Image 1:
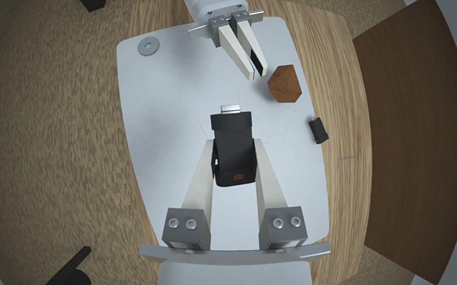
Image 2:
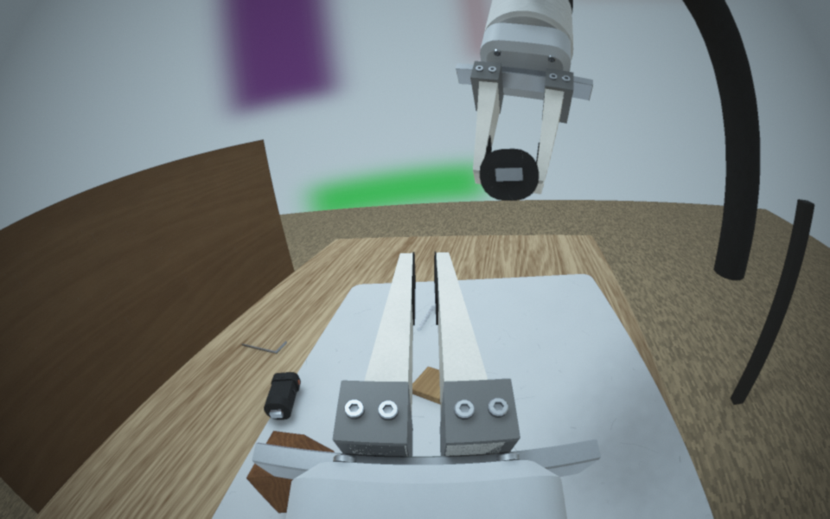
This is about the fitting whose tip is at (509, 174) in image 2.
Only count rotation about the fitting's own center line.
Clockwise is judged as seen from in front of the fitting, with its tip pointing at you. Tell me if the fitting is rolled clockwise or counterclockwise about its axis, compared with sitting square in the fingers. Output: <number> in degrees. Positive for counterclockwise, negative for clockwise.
11
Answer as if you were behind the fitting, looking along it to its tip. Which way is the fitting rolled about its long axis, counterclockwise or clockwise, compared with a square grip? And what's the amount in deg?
11° clockwise
